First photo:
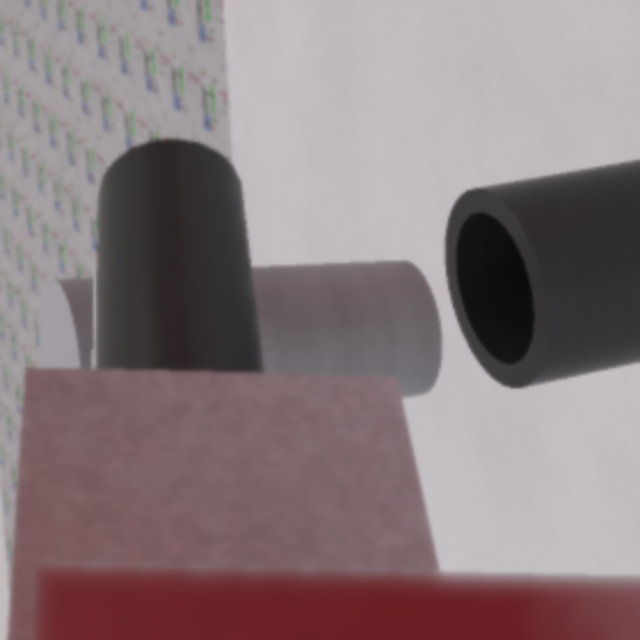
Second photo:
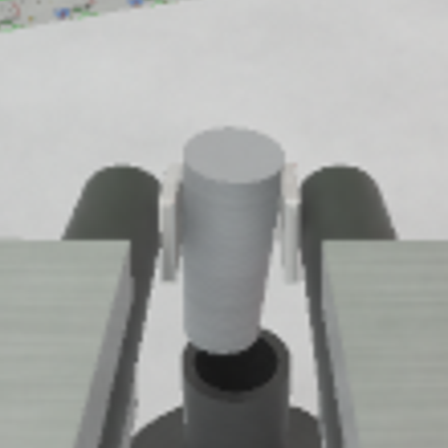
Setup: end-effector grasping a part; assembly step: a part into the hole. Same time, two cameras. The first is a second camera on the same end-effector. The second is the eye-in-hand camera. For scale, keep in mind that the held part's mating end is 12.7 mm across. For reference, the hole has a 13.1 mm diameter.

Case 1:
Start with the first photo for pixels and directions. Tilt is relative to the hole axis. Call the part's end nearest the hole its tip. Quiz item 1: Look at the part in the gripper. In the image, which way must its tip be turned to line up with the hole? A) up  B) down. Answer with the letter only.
A
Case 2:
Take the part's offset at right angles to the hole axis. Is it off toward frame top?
No
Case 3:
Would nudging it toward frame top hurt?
No
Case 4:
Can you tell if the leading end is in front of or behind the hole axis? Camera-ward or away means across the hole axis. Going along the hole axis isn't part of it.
Behind
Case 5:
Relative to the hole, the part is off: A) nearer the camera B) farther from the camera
B
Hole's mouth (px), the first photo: [493, 287]
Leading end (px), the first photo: [410, 327]
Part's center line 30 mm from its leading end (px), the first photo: [69, 364]
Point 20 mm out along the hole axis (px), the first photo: [279, 329]
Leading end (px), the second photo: [221, 327]
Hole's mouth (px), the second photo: [236, 361]
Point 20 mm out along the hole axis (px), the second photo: [235, 264]
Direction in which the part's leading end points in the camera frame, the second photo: [-0.07, 0.86, 0.51]
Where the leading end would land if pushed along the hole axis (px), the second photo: [221, 363]
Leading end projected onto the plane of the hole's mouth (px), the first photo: [492, 310]
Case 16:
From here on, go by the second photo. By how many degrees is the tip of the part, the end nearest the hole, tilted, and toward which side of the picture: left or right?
4° to the left
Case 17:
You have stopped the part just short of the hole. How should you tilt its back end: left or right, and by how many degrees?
Left, 4°
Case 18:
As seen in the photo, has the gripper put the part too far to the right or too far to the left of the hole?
It has put it too far to the left.
